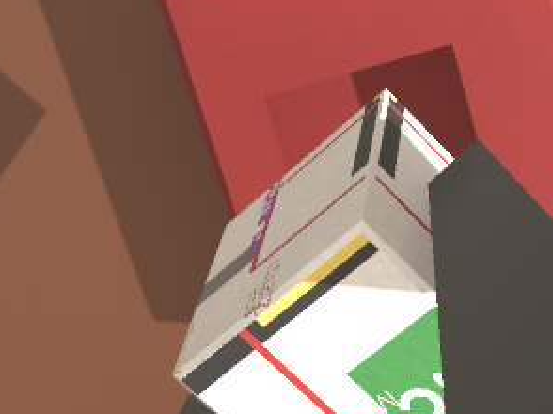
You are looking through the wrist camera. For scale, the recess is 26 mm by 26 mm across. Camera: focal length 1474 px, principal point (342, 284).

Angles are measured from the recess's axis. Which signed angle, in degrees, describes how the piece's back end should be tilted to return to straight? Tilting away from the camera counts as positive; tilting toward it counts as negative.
-8°
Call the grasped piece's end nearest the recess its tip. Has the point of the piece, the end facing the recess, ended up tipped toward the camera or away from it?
Toward the camera
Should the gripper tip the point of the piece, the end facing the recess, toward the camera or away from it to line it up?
Away from it
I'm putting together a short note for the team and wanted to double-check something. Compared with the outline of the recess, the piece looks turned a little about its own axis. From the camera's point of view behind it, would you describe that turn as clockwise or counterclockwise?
Counterclockwise
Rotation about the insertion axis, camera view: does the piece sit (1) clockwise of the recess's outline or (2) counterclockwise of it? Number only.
2
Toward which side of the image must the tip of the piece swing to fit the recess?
Left
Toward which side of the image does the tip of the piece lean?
Right
